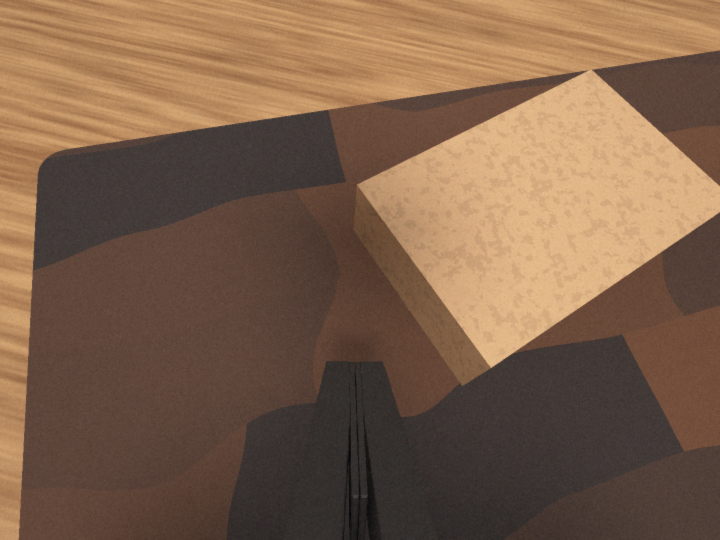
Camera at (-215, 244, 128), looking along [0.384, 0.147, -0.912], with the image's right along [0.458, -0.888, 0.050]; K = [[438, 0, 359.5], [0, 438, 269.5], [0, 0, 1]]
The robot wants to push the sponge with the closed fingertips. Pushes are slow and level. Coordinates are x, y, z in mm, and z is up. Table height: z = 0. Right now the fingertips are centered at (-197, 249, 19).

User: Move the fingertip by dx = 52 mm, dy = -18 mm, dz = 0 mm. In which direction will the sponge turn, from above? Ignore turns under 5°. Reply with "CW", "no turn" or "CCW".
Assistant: no turn

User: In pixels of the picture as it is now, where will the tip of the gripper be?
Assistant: (495, 249)
